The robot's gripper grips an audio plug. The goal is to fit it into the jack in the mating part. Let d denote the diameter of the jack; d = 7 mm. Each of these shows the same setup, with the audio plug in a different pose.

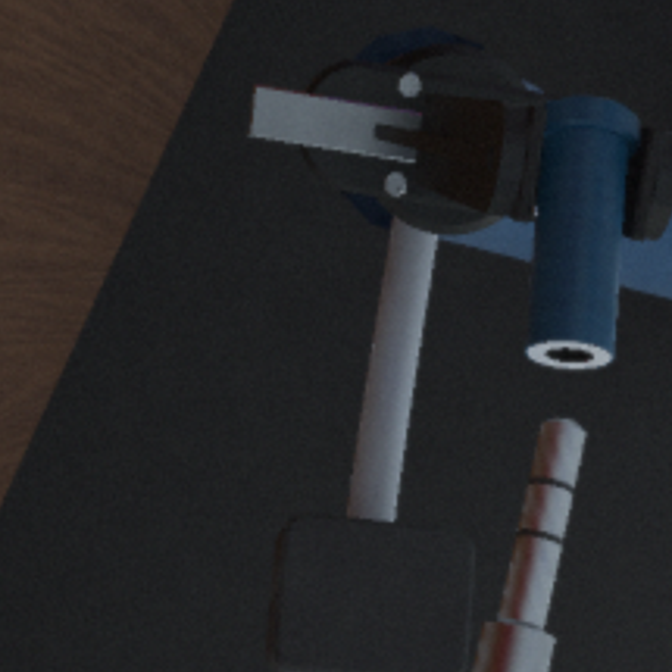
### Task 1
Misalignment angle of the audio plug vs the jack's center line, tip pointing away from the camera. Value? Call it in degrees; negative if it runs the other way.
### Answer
+3
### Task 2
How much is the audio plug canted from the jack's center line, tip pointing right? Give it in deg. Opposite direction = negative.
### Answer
+8
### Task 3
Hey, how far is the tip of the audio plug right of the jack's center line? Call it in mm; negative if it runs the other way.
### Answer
+0.1
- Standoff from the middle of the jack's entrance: 9.4 mm

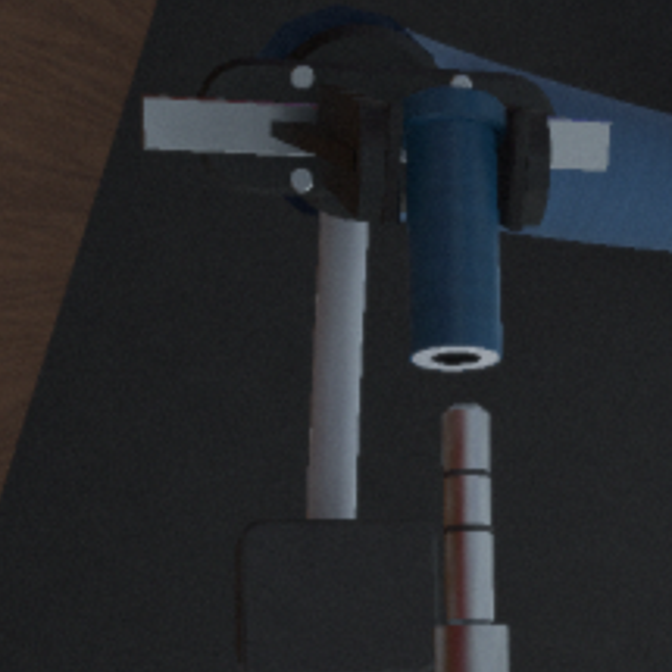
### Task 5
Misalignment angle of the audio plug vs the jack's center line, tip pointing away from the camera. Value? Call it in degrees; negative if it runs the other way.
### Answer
0
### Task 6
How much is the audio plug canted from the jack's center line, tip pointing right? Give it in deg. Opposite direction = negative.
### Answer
0
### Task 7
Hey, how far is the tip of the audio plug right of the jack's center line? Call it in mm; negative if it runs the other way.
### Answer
+1.1
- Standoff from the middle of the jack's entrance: 6.1 mm

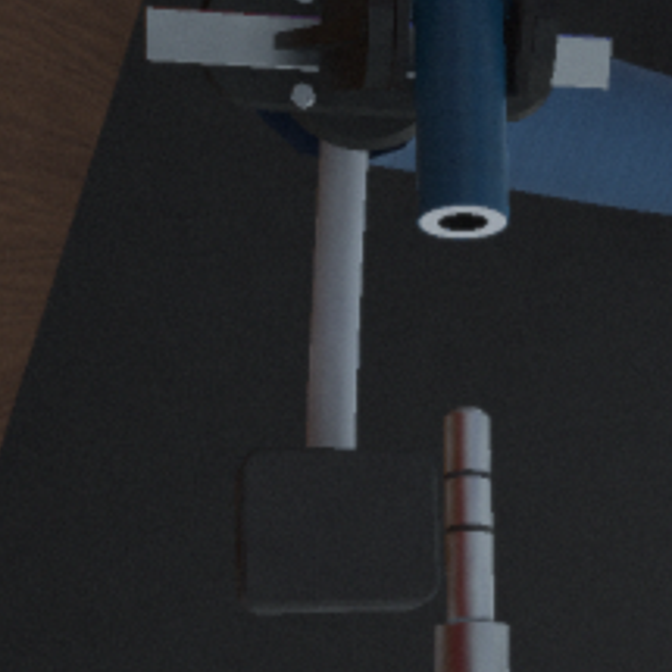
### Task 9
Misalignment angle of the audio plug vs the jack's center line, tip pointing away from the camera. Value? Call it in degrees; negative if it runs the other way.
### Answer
+3
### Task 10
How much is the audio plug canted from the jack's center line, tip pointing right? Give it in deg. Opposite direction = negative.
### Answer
0
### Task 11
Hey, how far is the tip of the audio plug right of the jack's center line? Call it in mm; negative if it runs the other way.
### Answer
-0.2
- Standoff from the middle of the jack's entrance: 24.5 mm

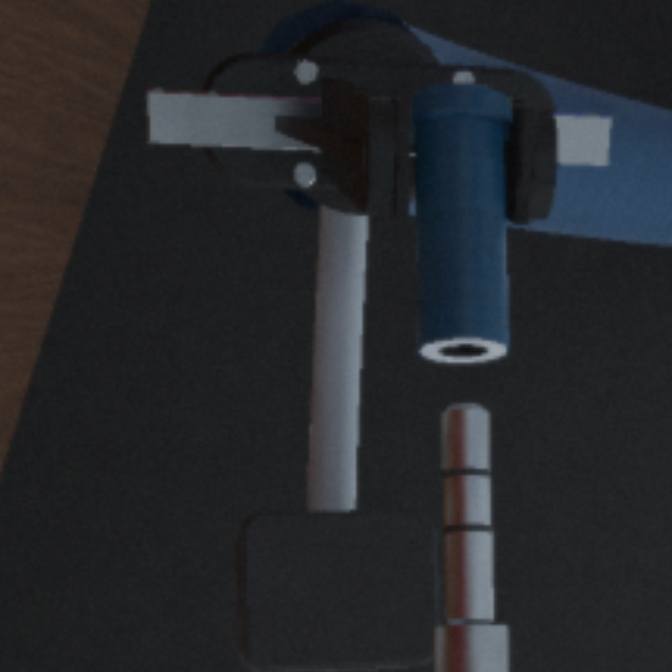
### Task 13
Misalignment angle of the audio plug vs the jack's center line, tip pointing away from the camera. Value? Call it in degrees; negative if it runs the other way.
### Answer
0
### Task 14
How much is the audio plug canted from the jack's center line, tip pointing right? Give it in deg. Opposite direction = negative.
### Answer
0
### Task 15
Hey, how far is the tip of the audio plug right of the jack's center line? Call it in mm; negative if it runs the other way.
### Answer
0.0
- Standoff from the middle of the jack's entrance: 7.9 mm

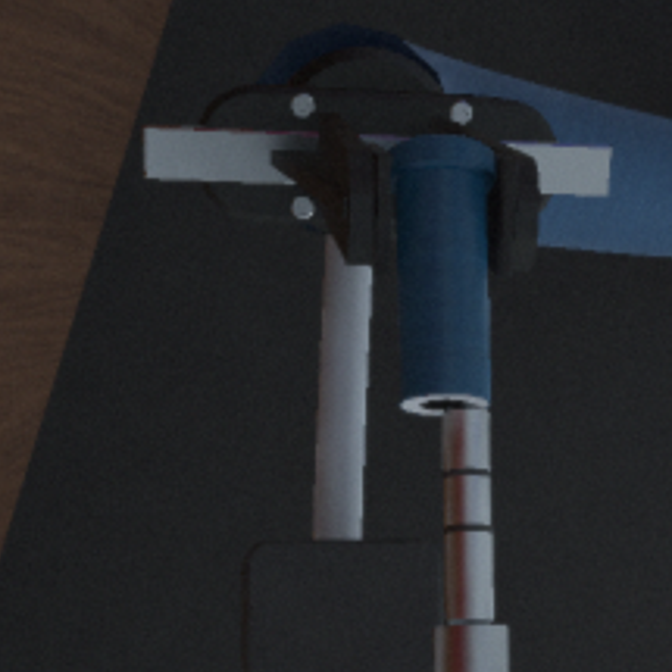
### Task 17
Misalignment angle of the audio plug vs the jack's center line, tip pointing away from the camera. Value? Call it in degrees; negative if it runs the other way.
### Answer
0
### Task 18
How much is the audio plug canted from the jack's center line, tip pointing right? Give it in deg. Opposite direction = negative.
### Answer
0
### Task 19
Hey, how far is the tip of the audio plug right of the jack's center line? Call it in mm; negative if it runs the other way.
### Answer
+2.7
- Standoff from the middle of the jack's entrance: 0.2 mm

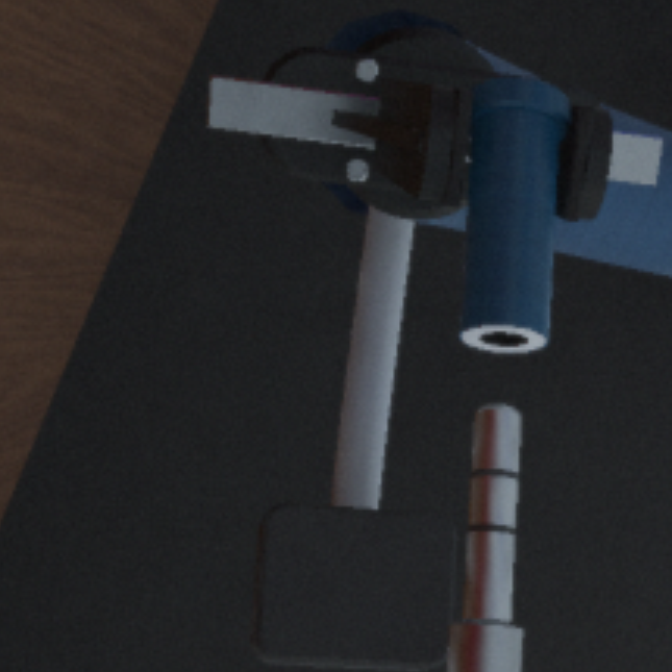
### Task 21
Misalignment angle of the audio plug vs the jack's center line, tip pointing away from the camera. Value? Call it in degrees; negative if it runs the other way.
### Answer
-1
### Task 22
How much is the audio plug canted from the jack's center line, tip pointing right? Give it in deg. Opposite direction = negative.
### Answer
0
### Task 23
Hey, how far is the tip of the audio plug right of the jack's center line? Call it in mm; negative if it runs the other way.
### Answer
-0.2
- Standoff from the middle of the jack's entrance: 10.3 mm

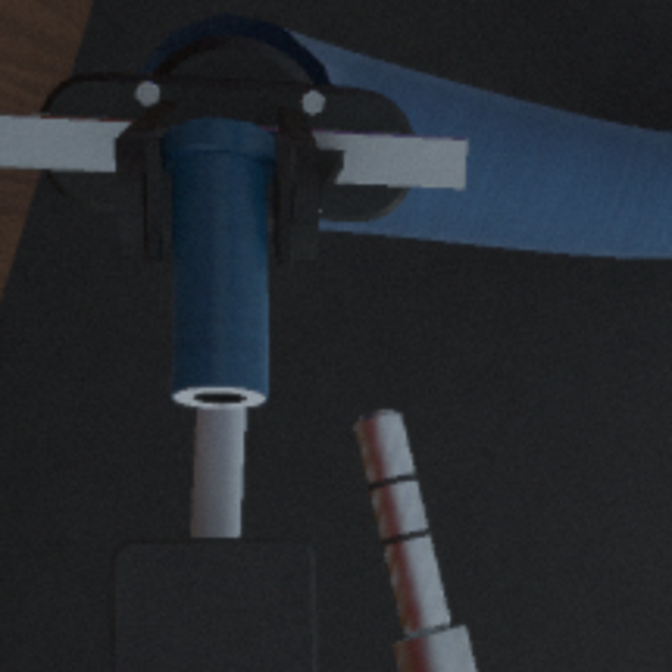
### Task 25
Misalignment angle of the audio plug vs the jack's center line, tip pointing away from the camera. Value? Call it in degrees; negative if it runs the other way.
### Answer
-4
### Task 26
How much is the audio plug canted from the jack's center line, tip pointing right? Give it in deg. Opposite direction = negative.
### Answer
-13
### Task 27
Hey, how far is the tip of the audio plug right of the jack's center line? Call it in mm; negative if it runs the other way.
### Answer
+20.3
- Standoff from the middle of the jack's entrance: 2.1 mm
